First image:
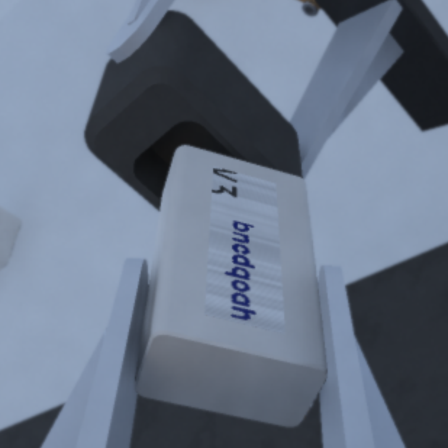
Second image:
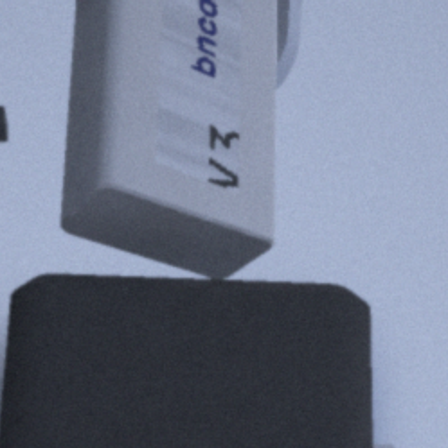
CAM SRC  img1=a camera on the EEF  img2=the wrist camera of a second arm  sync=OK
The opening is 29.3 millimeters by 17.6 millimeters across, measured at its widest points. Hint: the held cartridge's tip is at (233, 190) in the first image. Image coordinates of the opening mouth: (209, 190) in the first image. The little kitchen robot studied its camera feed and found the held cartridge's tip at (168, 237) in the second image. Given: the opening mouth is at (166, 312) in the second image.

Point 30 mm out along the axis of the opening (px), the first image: (203, 287)
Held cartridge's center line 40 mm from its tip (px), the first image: (231, 339)
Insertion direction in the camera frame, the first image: [0.00, -0.65, 0.76]
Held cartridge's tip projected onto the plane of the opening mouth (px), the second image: (166, 289)
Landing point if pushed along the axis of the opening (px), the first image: (234, 170)

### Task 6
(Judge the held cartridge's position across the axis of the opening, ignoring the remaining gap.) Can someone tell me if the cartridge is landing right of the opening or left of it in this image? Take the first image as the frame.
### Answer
It's landing right of it.

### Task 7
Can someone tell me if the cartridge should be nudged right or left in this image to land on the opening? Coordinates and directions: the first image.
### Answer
It should be nudged left.

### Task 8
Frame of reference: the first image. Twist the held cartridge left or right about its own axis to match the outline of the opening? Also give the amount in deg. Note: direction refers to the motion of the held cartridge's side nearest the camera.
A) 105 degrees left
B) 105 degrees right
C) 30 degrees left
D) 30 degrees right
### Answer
D

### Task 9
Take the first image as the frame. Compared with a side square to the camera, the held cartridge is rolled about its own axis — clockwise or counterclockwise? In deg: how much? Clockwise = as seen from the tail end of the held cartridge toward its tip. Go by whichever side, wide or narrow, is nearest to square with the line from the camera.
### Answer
Clockwise, 16 degrees

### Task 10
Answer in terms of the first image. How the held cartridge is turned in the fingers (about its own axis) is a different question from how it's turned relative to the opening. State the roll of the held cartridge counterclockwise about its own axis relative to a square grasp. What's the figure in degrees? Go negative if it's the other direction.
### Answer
-16

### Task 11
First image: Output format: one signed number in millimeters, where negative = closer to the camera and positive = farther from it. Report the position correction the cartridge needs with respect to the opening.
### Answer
5

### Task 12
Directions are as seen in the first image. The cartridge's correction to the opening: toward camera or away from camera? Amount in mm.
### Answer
Away from camera, 5 mm.

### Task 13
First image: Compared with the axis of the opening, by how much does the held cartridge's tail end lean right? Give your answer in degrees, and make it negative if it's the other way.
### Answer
0

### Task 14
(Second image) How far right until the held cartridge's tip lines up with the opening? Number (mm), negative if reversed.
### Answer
0

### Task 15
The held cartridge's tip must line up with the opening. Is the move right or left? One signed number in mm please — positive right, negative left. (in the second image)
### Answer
0

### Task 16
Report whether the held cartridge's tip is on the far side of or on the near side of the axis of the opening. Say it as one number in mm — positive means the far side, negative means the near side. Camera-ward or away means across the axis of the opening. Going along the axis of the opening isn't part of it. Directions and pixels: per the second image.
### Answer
-7

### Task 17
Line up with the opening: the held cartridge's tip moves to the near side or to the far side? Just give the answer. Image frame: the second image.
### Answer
Far side
